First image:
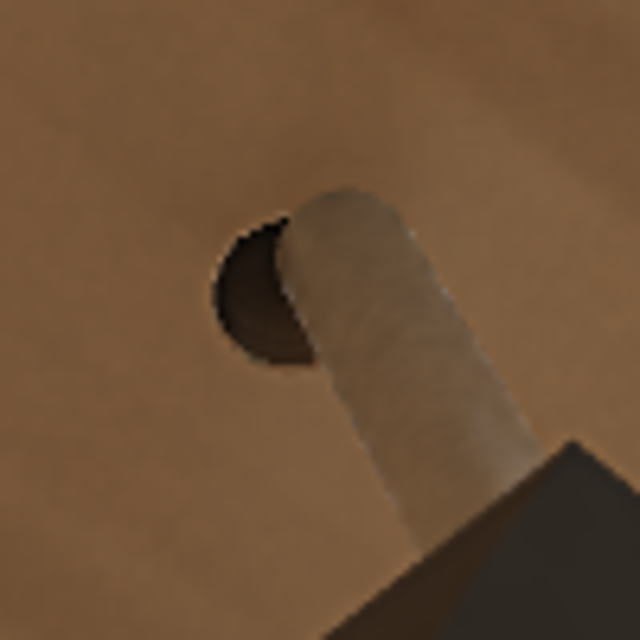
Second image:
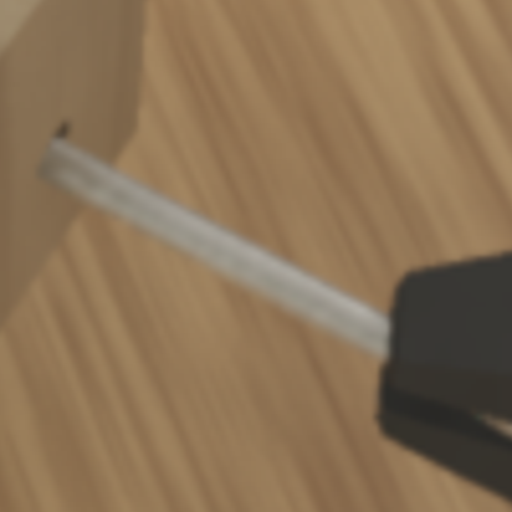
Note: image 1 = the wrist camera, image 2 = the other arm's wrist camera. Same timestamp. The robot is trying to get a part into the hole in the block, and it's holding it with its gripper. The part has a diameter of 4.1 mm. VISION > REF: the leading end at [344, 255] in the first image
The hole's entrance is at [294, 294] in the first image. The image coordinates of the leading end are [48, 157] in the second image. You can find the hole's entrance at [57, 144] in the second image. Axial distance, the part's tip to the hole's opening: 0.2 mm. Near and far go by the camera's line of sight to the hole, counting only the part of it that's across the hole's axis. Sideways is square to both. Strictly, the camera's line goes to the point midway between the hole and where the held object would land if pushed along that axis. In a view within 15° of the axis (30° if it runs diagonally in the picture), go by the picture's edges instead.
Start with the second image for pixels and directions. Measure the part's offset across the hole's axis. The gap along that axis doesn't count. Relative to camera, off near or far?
Near
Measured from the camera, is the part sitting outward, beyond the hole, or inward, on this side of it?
Inward
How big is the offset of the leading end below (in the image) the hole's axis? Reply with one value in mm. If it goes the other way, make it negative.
1.5
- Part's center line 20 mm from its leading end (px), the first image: [474, 490]
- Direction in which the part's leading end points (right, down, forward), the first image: [-0.28, -0.34, 0.90]
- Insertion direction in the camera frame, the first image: [-0.28, -0.35, 0.90]
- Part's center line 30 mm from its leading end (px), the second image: [336, 313]
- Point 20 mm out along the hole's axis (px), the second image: [247, 244]
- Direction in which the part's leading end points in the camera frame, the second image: [-0.86, -0.40, 0.31]
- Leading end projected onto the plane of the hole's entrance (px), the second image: [47, 157]
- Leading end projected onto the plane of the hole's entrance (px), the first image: [343, 253]
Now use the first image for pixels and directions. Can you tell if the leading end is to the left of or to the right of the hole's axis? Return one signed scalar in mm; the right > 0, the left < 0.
1.8
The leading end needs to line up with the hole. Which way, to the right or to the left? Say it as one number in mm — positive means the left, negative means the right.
1.8
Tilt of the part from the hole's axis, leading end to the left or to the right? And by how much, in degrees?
Left, 0.6°
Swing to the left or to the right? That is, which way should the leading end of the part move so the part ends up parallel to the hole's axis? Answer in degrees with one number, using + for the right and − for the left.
0.6
